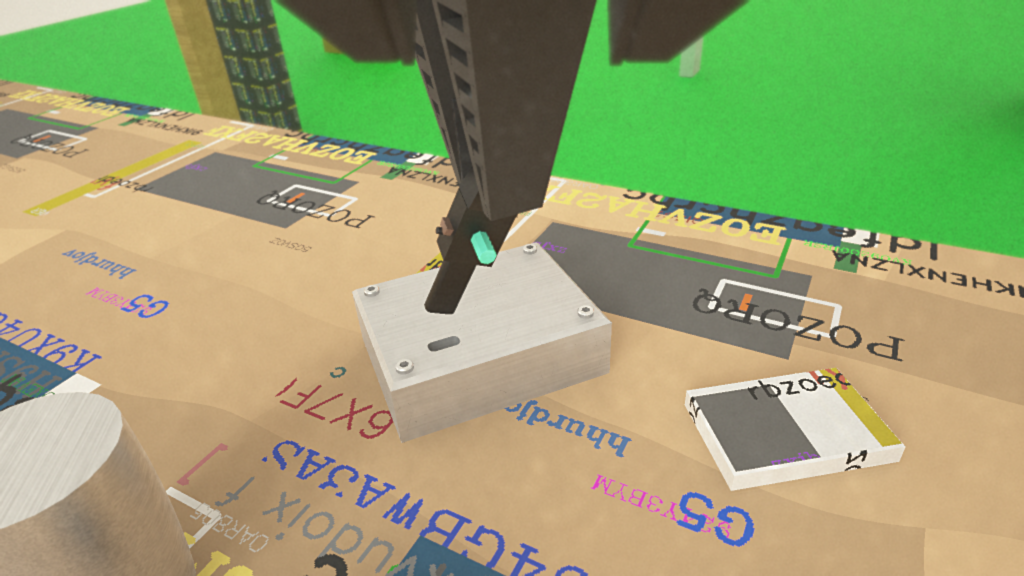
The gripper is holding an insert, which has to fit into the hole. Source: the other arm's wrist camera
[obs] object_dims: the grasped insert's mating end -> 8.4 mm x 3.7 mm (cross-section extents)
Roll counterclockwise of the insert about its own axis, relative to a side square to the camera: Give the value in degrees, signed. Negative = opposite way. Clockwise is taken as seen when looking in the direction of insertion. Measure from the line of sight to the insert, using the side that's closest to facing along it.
29
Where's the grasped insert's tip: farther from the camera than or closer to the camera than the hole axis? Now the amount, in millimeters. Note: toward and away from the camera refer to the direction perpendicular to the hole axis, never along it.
2 mm closer
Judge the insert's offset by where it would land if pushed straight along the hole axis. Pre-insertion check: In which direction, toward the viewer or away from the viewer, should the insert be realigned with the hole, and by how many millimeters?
Away from the viewer, 2 mm
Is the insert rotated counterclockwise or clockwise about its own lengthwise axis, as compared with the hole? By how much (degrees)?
3° clockwise
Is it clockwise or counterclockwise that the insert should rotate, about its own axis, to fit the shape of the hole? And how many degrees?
3° counterclockwise
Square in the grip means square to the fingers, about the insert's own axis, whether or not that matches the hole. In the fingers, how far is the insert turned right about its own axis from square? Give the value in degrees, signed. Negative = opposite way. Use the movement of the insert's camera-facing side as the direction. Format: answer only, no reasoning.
-1
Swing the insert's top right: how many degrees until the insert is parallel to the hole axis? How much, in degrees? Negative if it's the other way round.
-25
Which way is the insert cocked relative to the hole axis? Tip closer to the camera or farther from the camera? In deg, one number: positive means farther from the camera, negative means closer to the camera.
7
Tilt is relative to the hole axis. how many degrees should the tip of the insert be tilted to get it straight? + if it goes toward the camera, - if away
+7°
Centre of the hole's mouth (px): [443, 343]
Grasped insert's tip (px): [439, 309]
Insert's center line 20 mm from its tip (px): [465, 250]
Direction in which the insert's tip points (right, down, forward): [-0.39, 0.74, 0.54]
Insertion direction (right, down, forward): [0.05, 0.82, 0.56]
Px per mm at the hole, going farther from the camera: 2.3
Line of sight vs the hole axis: 51°
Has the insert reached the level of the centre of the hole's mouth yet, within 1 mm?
No
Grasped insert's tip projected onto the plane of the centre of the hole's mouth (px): [444, 348]
